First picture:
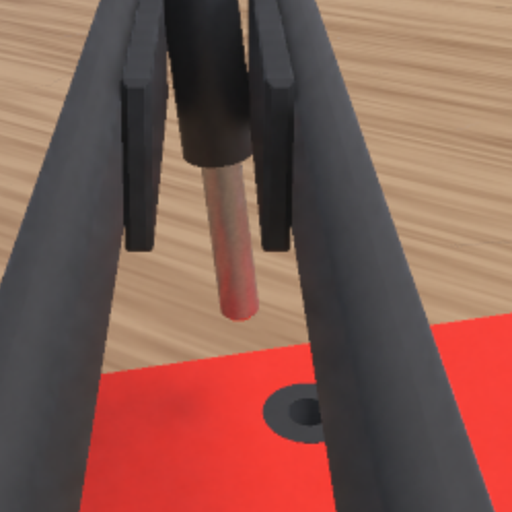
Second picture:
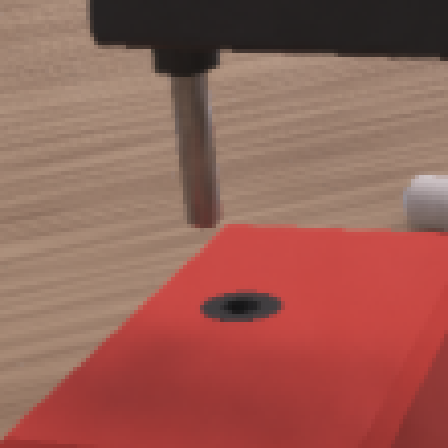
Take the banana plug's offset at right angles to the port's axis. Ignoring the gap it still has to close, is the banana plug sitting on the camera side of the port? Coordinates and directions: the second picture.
Yes

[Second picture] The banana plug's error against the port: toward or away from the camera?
Toward

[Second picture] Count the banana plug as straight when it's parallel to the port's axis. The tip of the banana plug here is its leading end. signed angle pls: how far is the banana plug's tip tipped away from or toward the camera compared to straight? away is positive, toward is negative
+5°

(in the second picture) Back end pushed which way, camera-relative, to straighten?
Away from the camera.

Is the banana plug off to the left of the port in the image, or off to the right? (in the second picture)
It's off to the left.

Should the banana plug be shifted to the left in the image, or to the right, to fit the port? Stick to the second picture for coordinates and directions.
It should be shifted to the right.

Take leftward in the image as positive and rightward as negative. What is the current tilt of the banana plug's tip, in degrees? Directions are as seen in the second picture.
-2°

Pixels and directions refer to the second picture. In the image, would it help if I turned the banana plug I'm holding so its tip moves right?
No
